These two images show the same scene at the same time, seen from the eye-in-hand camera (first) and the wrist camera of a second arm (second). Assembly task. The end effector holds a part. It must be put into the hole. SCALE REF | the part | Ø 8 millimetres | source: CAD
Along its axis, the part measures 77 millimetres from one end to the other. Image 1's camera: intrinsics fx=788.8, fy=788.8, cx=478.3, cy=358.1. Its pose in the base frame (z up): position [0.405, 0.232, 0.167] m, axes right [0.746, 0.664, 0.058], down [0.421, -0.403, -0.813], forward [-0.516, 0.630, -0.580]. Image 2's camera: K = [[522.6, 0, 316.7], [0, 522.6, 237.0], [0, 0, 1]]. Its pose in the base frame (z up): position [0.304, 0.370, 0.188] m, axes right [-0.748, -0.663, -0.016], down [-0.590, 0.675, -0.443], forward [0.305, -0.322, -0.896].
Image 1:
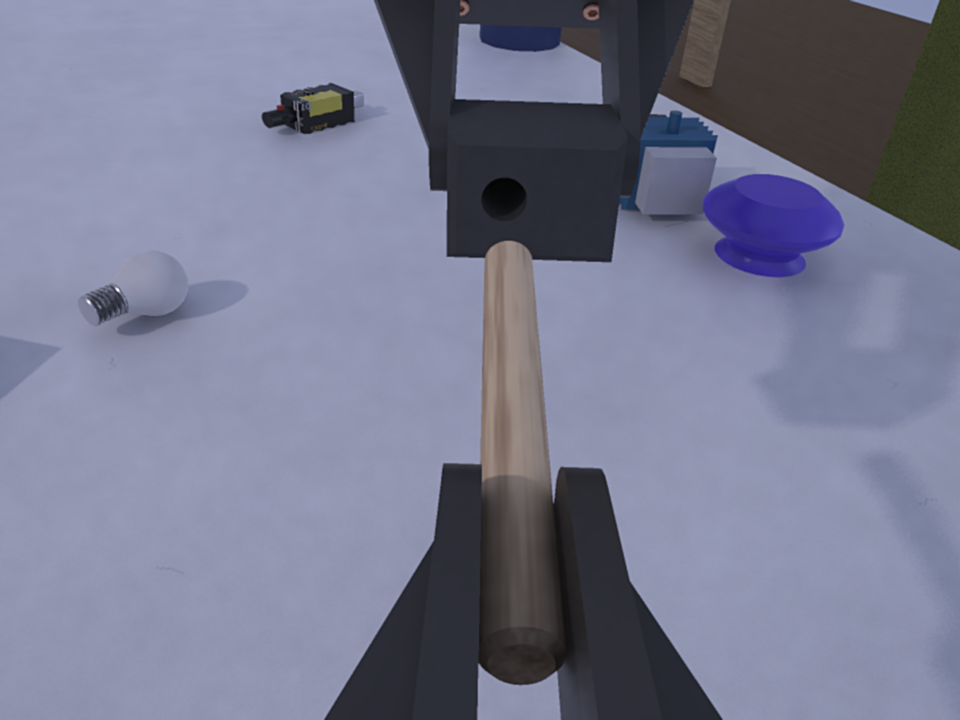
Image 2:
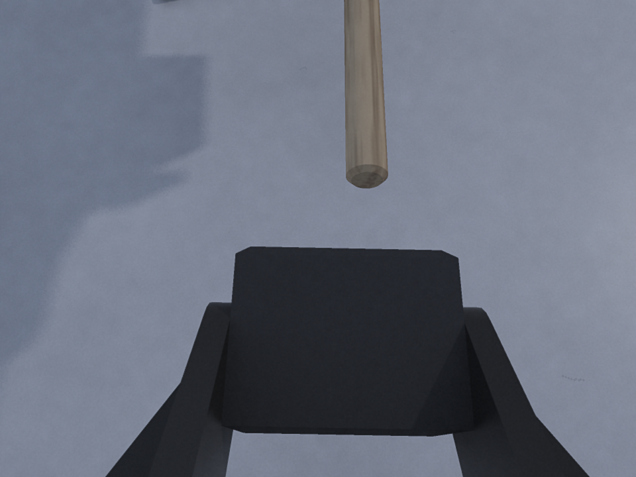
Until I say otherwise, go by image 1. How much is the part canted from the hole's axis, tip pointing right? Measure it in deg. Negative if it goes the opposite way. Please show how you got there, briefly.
Tip at (508, 259)
50 mm back along its center line: (514, 459)
If it were straight, that would be at (515, 443)
The difference has a component of 1.0 px left
At about 8.72 px/mm, that's 1.0 / 8.72 = 0.1 mm
Its rear end leans asin(0.1 / 50) = 0° that way
Final answer: 0

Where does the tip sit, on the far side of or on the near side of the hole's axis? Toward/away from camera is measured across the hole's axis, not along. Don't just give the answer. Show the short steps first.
Image 1: tip at (508, 259), hole at (504, 199)
Image 2: tip at (367, 180), hole at (375, 270)
Let g be the gap along the axis, d the offset away from image 1's camera, and s the offset to the right in image 1
s ≈ 0.3 mm
In image 1 it looks 9.9 mm out along the axis: 0.35 g + 0.94 d = 9.9
In image 2 it looks 16.9 mm out along the axis: 0.95 g - 0.32 d + 0.07 s = 16.9
Solving: g = 18.9 mm, d = 3.5 mm
Final answer: far side

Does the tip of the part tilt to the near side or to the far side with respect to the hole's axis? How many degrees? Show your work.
If it were straight, the part would be seen about 25° from end-on
It's seen about 27° from end-on
Its rear end leans 27 - 25 = 2° to the far side, so its tip points to the near side
Final answer: near side, 2 degrees
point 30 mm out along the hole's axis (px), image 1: (506, 268)
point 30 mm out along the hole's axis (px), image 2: (371, 121)
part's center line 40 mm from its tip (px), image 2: (362, 25)
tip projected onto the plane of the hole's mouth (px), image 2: (369, 276)
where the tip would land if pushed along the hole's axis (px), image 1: (506, 217)

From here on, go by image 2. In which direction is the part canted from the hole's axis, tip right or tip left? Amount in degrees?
0 degrees
